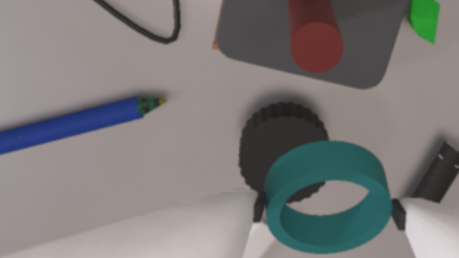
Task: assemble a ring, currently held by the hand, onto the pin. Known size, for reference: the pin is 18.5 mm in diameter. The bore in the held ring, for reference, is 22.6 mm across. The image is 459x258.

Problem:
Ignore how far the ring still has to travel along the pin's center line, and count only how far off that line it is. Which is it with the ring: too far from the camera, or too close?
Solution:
Too far from the camera, 5.0 mm.
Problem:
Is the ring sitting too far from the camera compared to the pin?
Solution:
Yes
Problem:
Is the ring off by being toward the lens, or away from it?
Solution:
Away from the lens, 5.0 mm.
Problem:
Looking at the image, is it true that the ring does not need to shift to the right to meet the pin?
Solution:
No
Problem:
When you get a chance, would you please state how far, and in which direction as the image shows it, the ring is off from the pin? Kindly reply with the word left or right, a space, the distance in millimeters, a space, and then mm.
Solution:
left 3.4 mm
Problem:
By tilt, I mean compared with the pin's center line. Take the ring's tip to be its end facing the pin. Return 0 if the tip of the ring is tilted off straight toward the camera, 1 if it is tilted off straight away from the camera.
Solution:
0
